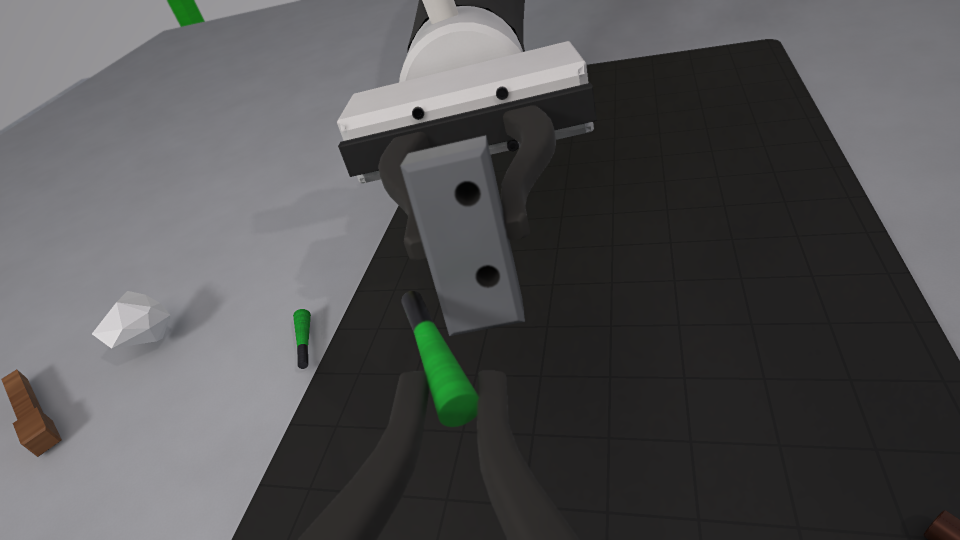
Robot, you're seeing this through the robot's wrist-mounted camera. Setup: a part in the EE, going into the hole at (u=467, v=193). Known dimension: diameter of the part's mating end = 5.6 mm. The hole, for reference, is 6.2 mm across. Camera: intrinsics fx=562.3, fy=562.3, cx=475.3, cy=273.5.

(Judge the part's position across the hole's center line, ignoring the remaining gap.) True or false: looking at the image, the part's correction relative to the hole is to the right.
True
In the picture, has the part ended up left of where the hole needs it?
Yes
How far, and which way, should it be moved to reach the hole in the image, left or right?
8.2 mm right
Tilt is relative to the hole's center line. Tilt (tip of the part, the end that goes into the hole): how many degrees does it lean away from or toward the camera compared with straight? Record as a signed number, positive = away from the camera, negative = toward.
-7°
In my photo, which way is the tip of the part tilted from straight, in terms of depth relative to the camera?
Toward the camera
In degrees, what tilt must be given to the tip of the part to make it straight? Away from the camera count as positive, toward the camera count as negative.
+7°
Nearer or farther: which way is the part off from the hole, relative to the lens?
Farther
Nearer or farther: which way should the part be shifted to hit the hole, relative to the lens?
Nearer
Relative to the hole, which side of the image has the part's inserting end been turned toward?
Left
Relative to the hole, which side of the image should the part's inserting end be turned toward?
Right
